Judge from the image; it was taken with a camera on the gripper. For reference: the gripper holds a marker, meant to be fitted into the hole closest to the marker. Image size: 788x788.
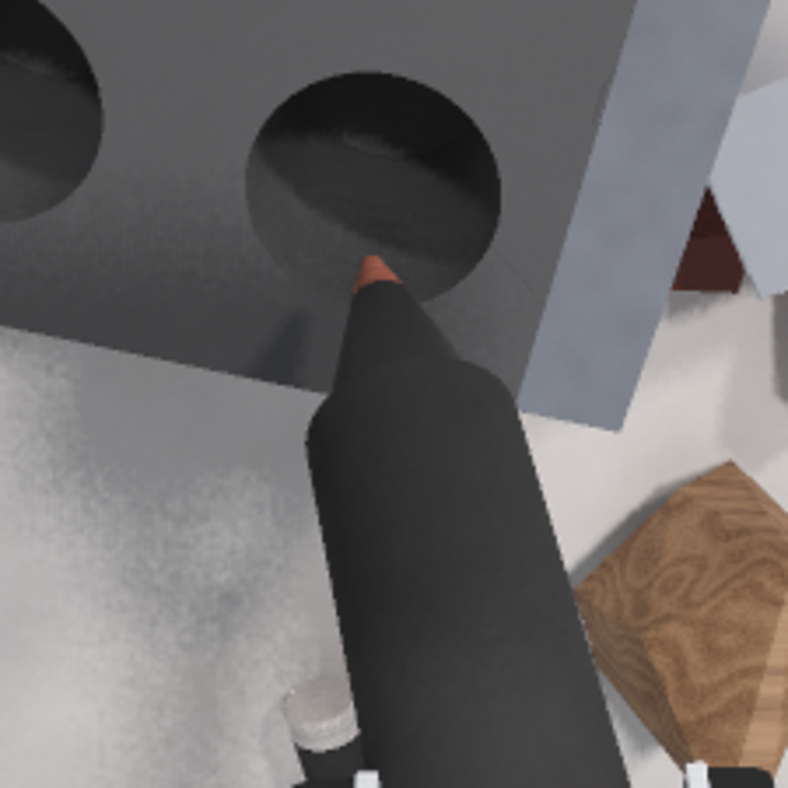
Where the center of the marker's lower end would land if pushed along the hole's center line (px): (376, 218)
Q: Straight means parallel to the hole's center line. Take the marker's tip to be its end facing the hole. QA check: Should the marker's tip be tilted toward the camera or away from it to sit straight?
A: The tip should be tilted 12.1° away from the camera.
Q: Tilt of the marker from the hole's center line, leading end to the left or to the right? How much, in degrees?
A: Left, 13.8°
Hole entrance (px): (373, 196)
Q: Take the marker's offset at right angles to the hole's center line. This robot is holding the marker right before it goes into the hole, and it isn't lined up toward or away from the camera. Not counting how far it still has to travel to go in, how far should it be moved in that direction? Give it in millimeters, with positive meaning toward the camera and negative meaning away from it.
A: +2.4 mm
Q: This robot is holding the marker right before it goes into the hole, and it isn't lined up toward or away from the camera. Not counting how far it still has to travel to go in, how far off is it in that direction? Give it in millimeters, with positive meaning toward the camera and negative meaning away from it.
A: -2.4 mm
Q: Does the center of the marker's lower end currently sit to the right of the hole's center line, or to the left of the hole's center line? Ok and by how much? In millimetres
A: Right, 0.5 mm
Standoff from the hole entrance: 9.5 mm
